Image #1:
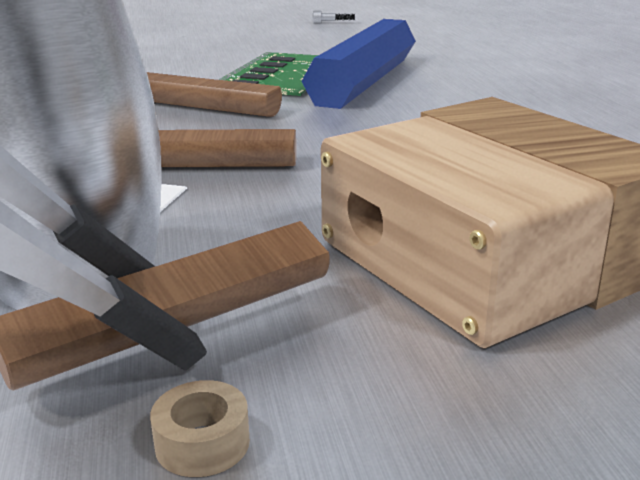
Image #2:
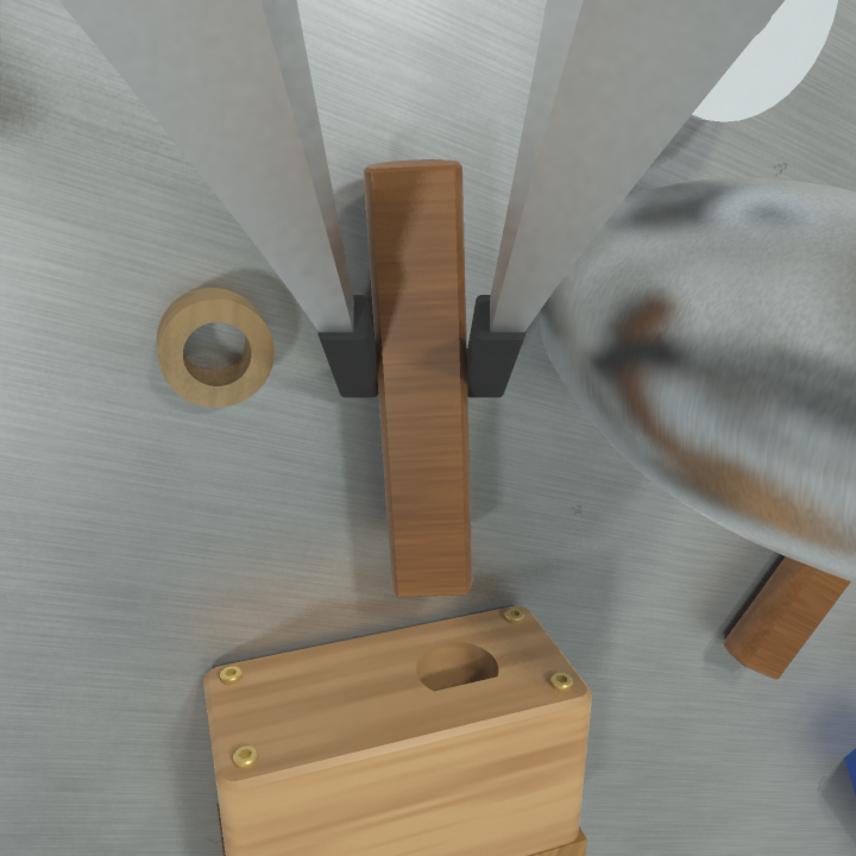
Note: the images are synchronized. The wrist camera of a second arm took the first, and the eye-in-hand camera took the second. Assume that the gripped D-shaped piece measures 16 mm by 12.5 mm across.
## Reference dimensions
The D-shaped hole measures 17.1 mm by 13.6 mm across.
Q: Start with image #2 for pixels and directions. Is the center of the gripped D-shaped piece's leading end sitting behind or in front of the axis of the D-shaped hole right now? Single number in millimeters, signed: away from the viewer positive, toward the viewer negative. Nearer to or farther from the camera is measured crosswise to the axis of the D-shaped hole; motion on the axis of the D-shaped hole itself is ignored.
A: 0.5
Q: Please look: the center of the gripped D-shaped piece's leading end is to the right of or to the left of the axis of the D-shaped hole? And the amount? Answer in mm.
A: 5.3 mm left
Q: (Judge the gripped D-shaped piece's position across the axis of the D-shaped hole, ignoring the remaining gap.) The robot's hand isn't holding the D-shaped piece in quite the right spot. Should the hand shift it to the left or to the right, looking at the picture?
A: It should shift it to the right.
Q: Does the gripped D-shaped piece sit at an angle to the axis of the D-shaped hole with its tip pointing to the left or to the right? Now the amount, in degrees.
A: 2 degrees right
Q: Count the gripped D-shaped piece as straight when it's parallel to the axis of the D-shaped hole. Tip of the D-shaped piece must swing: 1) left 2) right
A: 1
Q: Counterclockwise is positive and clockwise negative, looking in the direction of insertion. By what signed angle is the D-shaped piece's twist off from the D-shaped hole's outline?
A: -18°
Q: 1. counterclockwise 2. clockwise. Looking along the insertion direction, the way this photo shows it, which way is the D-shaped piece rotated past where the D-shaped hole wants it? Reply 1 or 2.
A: 2
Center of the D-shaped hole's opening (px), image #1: x=364, y=216
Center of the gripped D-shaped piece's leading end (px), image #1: x=313, y=248
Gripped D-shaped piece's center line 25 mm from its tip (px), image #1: x=228, y=277
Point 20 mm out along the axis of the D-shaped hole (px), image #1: x=303, y=233
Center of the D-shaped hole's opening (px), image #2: x=457, y=668
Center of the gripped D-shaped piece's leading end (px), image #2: x=432, y=584
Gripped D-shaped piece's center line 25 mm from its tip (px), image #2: x=426, y=470
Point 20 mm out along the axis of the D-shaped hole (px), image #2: x=458, y=586
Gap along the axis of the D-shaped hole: 19.9 mm
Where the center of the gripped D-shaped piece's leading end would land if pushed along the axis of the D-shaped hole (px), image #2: x=431, y=665
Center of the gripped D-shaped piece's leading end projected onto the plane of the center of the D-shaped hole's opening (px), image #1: x=374, y=229
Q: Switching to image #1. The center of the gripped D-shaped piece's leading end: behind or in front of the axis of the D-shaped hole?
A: In front
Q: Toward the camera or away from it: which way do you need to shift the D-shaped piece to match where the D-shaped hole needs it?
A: Away
